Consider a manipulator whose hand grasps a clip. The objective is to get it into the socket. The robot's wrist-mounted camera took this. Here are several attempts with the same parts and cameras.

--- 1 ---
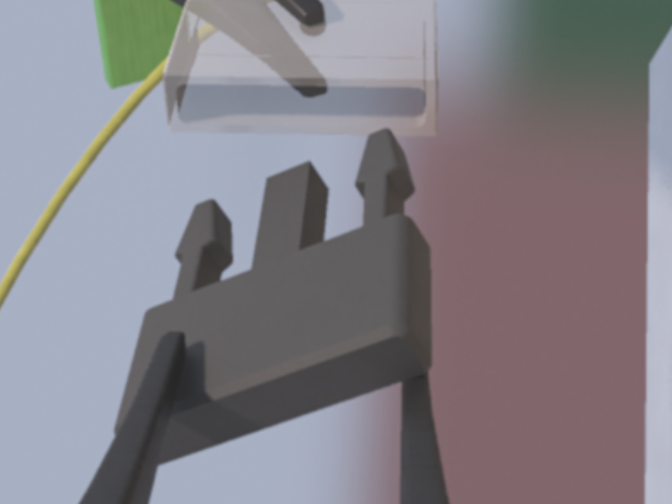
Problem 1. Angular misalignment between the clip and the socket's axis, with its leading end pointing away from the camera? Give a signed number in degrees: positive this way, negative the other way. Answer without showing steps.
0
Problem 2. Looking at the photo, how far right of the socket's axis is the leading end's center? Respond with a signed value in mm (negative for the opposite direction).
1
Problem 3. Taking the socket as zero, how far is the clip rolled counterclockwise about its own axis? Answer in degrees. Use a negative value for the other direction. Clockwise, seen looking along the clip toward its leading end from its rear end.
27
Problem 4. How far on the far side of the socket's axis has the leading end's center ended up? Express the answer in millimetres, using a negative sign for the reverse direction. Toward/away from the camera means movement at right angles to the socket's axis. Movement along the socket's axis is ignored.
6
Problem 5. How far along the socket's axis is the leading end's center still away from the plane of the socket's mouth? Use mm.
12 mm

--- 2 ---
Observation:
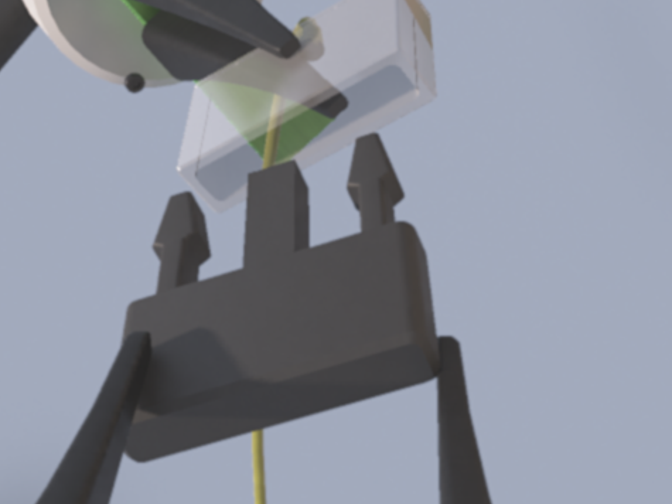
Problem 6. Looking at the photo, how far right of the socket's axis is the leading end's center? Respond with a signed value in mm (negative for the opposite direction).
-3
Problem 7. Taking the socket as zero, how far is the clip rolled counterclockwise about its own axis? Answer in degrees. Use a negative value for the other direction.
-14
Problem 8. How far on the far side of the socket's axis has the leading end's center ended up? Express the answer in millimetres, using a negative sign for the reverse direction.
1
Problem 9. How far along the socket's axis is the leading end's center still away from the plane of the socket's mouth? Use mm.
10 mm

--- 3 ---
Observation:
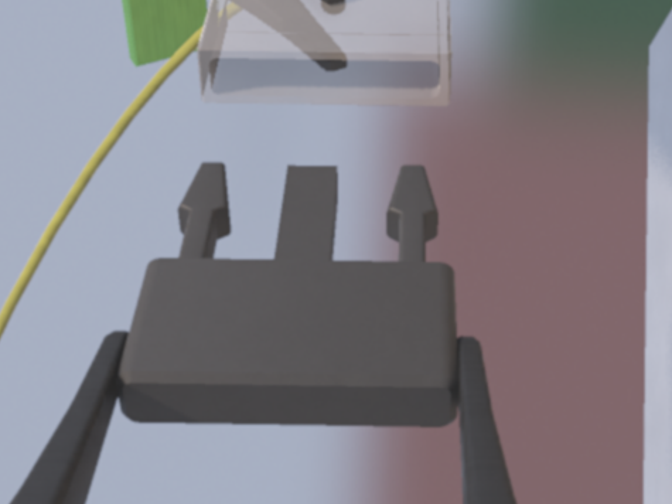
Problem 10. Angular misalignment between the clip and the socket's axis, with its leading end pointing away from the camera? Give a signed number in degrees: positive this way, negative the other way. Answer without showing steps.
0
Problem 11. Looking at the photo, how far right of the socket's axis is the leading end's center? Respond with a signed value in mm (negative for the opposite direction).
0
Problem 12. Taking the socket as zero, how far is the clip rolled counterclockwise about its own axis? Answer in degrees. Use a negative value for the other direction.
0
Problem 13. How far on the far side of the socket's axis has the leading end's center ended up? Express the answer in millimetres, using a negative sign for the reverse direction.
0
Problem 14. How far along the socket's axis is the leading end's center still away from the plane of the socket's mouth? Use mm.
28 mm

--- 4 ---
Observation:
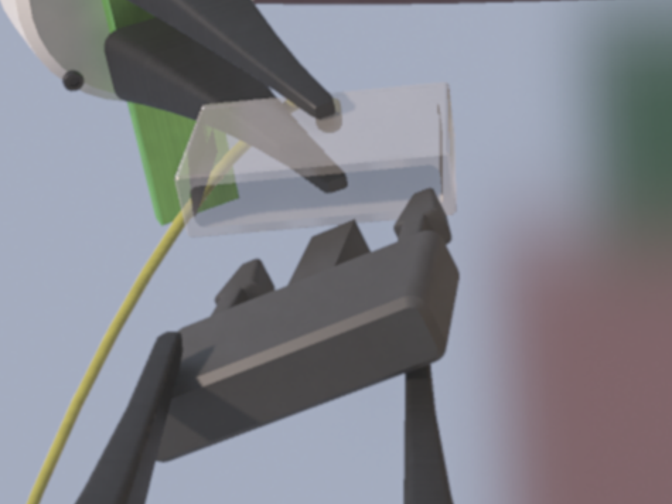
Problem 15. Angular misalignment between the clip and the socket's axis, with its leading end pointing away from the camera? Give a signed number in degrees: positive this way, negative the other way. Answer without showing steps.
9
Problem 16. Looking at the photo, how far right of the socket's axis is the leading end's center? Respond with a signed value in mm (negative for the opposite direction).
5
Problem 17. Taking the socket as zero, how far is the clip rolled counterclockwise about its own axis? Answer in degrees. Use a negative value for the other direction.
19
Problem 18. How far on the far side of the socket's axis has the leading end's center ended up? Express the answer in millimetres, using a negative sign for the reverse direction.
6
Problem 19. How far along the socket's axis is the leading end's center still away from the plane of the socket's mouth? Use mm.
3 mm

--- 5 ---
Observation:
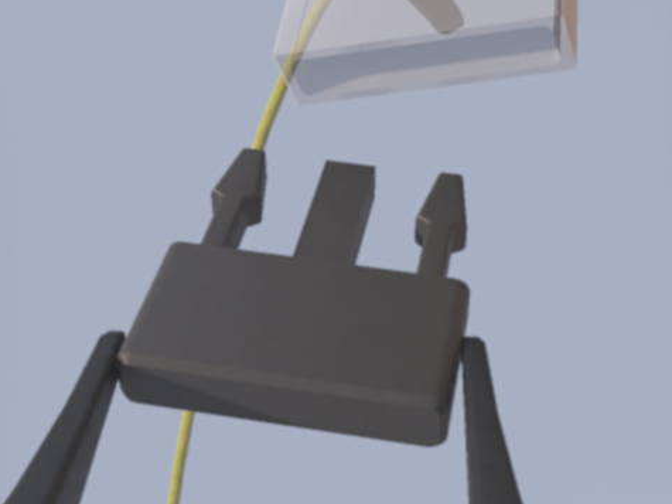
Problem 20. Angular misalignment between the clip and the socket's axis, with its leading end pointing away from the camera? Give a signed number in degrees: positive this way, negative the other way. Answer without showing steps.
10
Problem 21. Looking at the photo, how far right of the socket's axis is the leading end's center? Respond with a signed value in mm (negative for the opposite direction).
-7
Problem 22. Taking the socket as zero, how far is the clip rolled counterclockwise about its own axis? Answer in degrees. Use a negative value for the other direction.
-17
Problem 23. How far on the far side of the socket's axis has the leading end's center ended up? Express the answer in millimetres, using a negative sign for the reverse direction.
19
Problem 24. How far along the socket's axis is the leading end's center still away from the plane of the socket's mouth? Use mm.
7 mm

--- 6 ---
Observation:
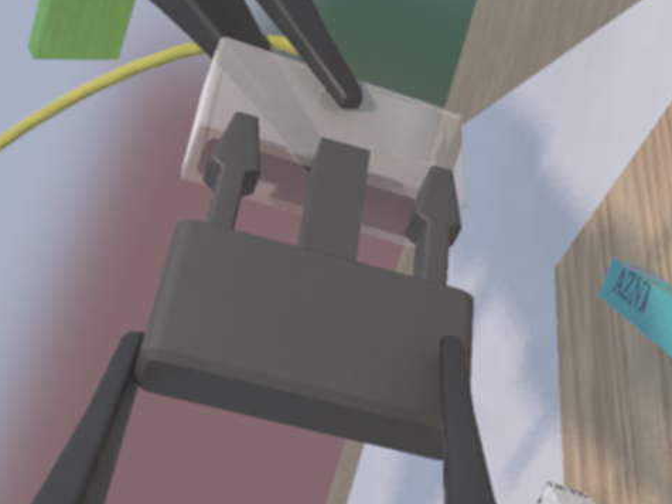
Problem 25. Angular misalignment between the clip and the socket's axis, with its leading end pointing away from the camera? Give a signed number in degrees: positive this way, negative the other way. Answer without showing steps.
-9
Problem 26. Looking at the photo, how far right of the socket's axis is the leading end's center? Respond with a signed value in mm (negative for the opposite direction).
2
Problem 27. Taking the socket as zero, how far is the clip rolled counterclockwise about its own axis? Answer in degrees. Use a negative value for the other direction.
3
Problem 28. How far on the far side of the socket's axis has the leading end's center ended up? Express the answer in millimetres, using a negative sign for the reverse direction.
-8
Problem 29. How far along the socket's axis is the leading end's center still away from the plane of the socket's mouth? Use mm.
1 mm

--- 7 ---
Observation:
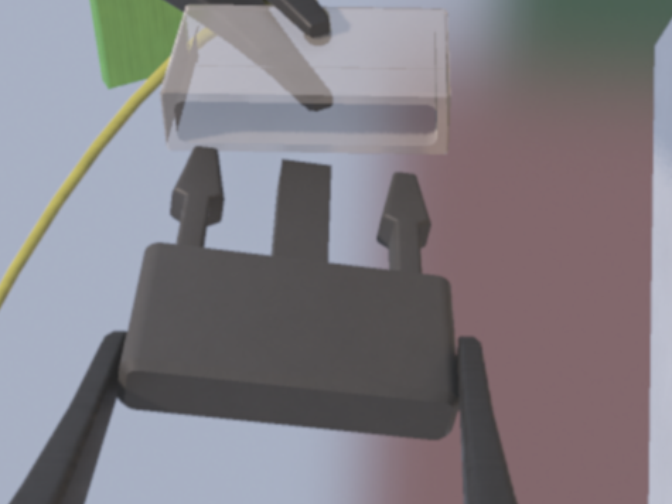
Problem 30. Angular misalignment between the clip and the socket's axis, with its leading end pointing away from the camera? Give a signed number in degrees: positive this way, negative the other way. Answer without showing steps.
0
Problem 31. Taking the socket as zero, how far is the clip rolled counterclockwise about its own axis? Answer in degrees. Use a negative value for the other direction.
-10
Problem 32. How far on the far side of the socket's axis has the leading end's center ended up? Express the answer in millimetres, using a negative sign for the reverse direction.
7
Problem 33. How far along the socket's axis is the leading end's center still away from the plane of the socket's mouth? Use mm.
3 mm
